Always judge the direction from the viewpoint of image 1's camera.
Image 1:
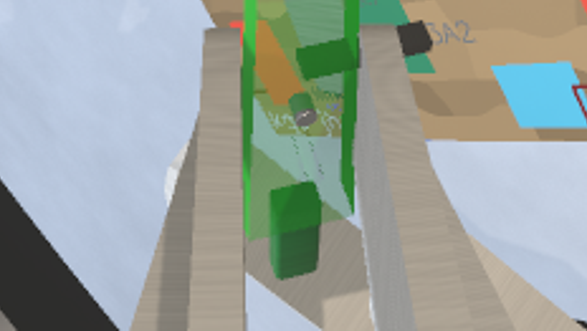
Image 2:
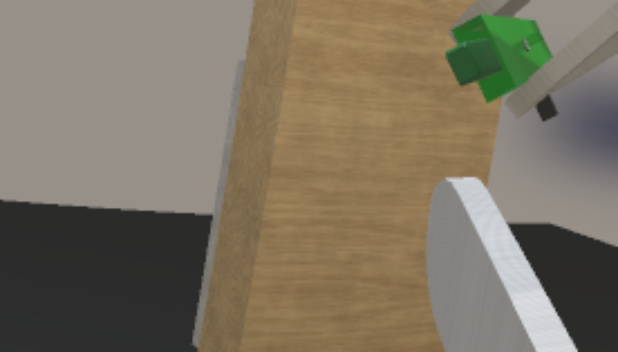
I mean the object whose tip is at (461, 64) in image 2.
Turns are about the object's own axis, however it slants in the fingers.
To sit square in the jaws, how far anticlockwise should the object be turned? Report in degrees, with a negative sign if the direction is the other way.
-13.6
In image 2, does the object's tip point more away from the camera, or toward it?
toward
